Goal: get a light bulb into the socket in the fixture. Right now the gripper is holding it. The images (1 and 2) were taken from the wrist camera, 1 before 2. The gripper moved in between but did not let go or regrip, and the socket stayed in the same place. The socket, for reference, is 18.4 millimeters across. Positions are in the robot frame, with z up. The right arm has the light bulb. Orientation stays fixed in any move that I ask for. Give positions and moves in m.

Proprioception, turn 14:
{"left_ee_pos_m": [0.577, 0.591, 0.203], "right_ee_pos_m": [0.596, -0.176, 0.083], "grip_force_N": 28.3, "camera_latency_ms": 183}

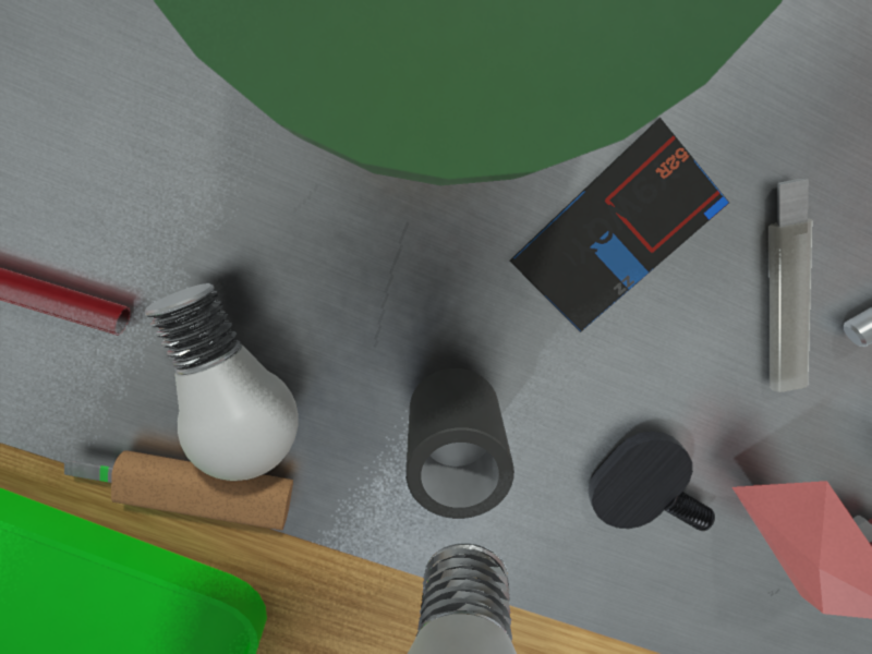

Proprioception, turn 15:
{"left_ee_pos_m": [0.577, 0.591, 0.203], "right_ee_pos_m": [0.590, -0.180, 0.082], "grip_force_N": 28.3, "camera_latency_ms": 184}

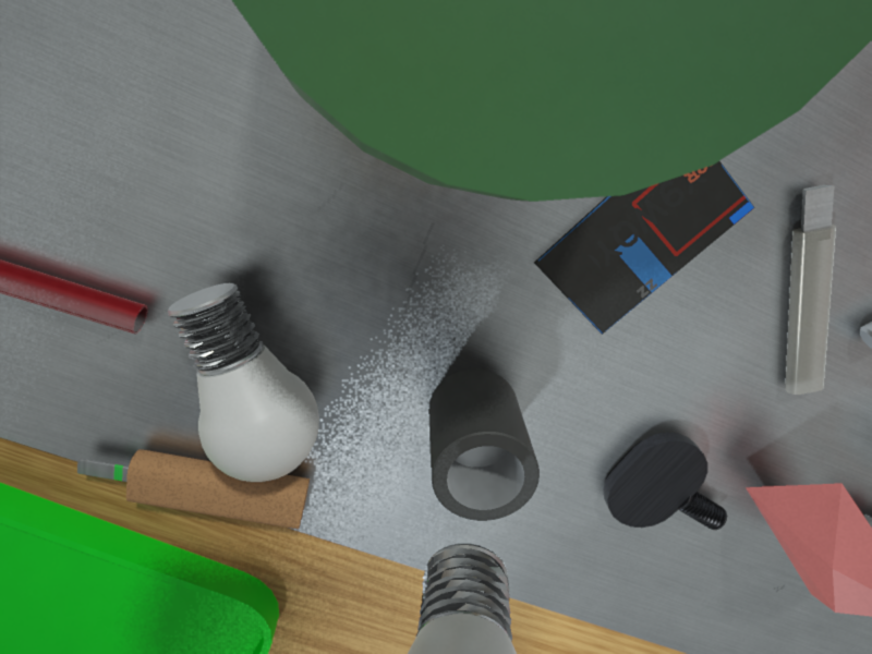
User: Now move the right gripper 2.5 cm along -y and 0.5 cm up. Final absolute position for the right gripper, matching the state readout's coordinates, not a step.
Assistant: [0.590, -0.205, 0.087]

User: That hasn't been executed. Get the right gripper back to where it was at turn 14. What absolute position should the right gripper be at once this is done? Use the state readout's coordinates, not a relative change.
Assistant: [0.596, -0.176, 0.083]
